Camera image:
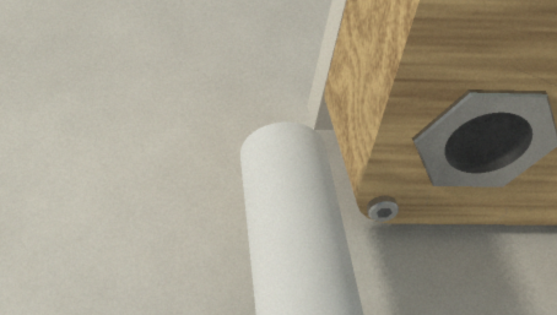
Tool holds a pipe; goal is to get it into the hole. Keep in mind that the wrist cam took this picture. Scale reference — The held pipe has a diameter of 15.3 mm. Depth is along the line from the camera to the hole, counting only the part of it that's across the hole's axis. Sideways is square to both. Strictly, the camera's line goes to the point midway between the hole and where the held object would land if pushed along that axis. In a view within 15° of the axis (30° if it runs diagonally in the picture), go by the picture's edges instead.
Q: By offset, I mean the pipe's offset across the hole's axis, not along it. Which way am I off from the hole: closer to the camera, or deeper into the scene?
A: Closer to the camera.

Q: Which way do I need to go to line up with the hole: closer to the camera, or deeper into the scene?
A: Deeper into the scene.

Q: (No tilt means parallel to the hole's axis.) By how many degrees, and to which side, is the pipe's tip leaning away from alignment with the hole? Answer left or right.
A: 2 degrees, right

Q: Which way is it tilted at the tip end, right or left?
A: right

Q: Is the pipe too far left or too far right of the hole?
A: left

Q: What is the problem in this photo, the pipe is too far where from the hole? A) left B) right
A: A

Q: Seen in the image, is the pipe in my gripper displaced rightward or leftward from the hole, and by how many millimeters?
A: Leftward, 34.6 mm
